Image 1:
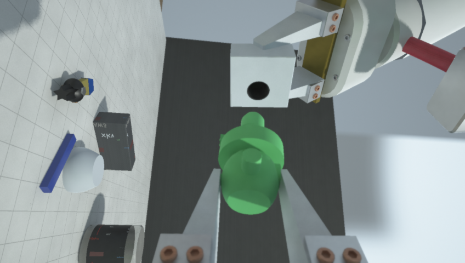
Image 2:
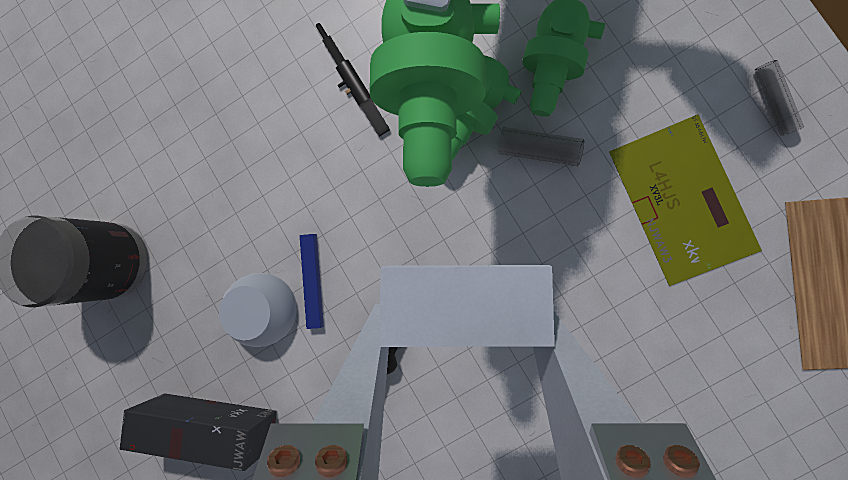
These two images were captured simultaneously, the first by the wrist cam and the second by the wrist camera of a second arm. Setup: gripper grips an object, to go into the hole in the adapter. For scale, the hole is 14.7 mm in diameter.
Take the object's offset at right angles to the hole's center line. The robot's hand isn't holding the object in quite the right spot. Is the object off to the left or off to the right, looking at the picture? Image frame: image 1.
It's off to the left.
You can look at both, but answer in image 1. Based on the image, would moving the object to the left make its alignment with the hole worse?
Yes
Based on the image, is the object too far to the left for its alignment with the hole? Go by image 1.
Yes
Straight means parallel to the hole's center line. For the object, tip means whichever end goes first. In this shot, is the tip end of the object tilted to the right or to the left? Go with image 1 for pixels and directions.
It's tilted to the right.
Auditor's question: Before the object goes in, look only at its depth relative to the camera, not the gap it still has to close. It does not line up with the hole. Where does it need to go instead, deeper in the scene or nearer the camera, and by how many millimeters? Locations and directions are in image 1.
Nearer the camera, 3 mm
